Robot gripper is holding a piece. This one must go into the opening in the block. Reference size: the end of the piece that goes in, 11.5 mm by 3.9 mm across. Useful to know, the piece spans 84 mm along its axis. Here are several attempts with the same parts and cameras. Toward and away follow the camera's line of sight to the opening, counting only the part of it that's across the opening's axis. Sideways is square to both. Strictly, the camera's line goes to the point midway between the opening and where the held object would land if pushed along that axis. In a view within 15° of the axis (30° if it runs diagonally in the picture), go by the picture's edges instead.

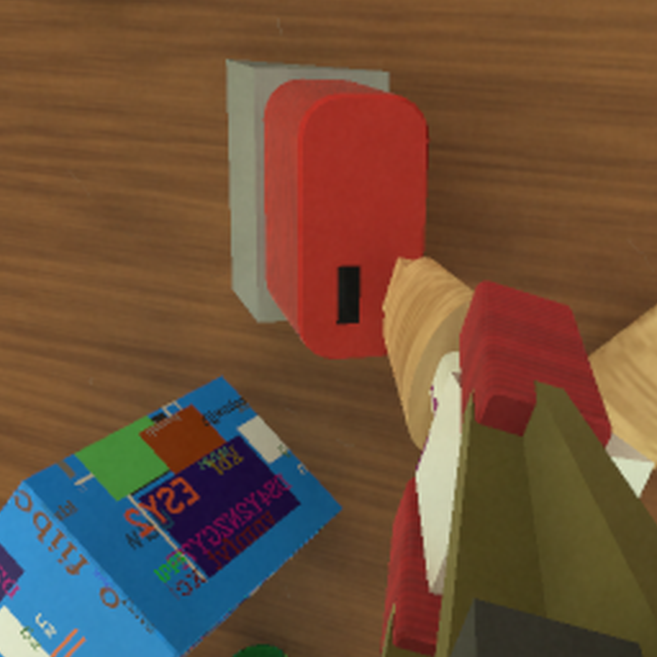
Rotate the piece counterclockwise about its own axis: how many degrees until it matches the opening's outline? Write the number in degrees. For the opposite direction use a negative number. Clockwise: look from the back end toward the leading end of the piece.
13
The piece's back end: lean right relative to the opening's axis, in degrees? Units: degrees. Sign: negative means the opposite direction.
-5
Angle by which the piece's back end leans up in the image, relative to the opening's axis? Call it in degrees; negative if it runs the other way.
-6
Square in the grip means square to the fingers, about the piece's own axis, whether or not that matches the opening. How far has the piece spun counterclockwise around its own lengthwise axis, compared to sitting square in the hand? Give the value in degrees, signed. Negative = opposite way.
0
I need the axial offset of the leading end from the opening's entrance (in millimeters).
5 mm

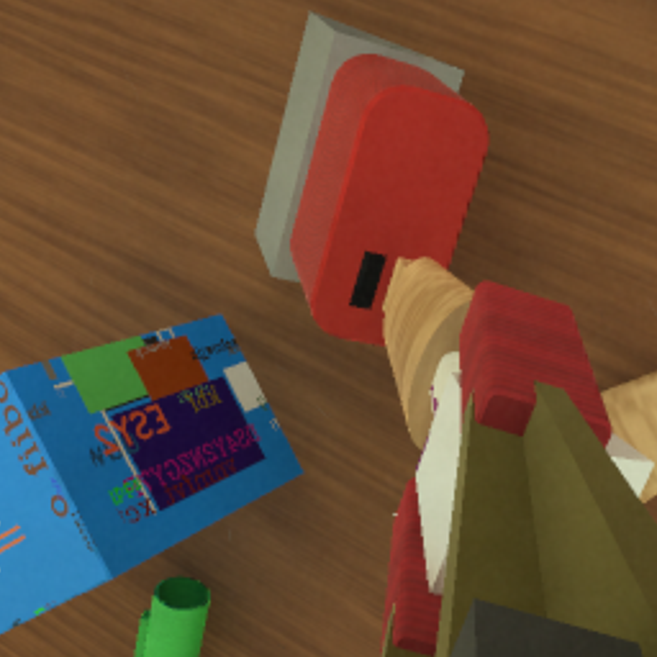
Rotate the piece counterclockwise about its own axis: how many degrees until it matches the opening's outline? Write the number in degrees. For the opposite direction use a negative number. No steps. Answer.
0
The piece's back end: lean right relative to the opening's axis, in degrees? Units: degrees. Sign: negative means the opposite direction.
0
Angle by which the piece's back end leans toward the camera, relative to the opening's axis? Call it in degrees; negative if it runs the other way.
0
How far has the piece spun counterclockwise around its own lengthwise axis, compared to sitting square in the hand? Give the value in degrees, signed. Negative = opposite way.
0
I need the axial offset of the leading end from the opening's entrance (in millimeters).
5 mm

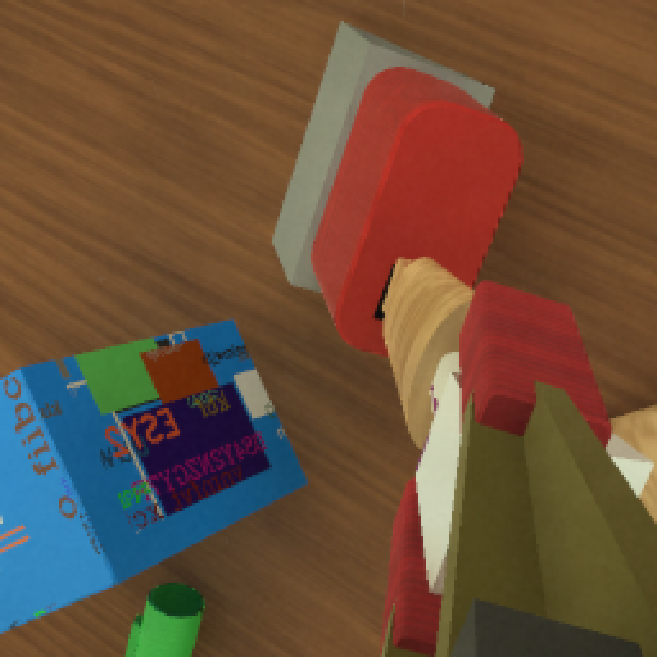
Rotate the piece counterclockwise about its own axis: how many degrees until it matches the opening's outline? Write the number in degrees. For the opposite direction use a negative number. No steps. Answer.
-3
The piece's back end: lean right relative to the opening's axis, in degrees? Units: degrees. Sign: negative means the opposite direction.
0
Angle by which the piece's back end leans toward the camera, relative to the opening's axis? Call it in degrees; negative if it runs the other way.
0
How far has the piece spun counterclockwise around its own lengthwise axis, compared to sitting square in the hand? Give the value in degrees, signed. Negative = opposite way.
0
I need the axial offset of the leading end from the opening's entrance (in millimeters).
1 mm

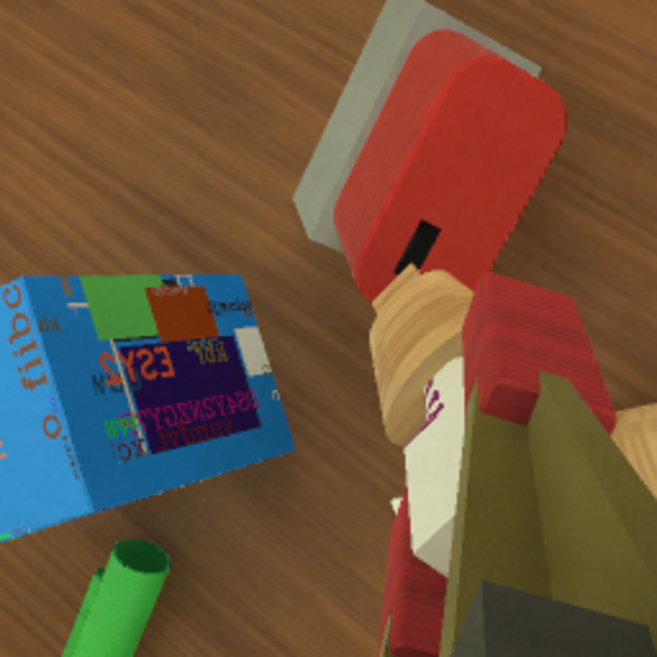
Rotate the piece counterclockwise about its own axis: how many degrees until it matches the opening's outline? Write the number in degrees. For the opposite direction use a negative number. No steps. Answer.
18
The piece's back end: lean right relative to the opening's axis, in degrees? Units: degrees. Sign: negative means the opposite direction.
2
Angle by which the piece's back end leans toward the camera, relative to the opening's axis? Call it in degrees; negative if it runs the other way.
-1
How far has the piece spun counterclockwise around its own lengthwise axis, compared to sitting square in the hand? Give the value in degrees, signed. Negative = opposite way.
-29
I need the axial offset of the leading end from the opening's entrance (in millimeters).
0 mm

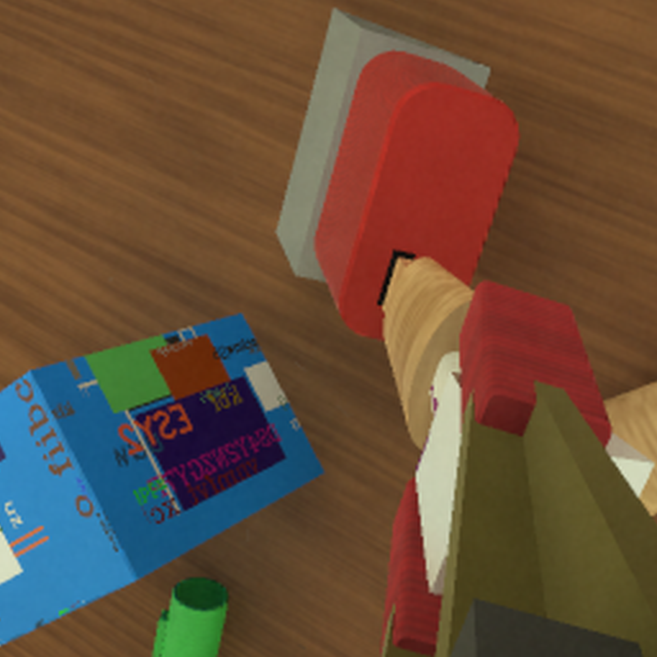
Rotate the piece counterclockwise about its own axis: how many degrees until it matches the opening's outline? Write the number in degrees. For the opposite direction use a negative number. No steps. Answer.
0
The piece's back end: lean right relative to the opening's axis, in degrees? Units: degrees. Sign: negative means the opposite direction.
0
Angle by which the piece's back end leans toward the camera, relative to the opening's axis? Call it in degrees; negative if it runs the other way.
0
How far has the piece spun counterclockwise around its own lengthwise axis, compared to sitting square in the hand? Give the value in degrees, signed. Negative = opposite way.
0
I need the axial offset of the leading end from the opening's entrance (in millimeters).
3 mm

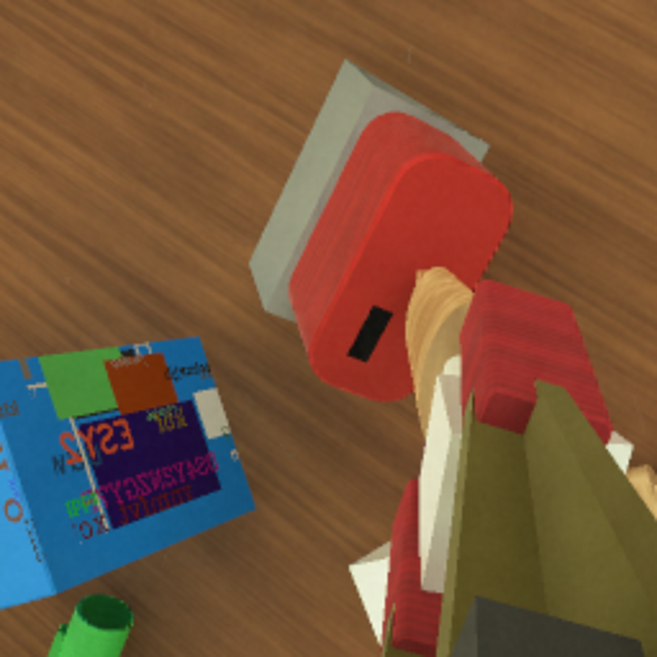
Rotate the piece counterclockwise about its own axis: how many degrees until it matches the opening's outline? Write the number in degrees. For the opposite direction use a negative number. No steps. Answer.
-19
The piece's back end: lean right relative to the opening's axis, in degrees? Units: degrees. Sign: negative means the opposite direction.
-3
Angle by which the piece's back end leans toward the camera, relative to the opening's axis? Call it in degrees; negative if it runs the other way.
5
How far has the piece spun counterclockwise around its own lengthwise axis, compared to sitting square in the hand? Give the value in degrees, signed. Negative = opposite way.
8
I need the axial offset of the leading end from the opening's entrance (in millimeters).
1 mm

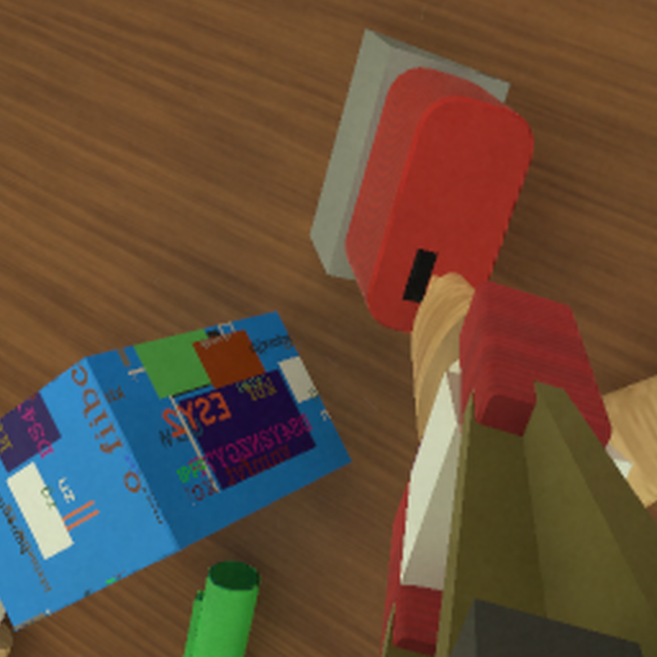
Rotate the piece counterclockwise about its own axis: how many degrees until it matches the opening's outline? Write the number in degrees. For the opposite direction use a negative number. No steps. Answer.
0
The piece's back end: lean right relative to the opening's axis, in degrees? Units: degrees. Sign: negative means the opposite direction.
-4
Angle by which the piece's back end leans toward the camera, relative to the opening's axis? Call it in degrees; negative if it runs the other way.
5
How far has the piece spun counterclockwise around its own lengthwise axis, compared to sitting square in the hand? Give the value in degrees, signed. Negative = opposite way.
0
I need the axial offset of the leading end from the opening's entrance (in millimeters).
18 mm

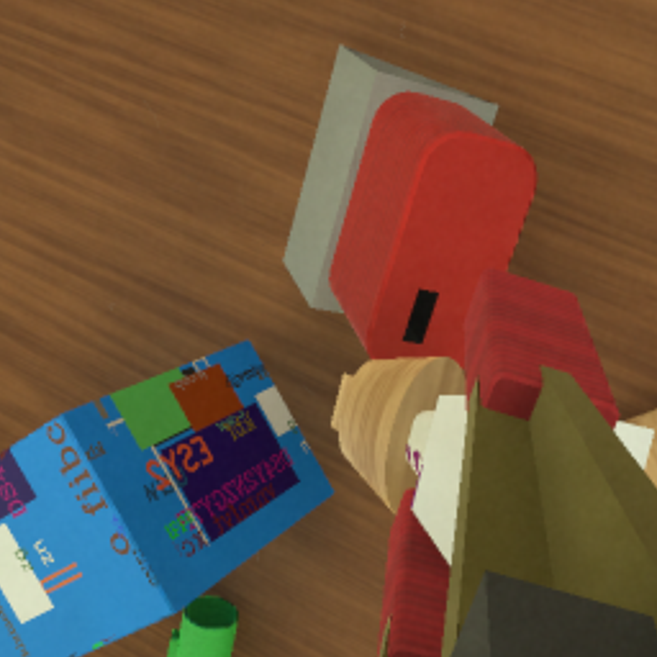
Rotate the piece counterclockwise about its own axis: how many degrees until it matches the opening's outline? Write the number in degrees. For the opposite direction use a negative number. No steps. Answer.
5
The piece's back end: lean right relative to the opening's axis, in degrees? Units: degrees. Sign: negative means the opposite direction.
15
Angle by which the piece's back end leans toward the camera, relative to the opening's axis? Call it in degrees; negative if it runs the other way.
14
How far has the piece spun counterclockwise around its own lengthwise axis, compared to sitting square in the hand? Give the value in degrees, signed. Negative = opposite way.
-5
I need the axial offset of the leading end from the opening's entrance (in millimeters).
8 mm
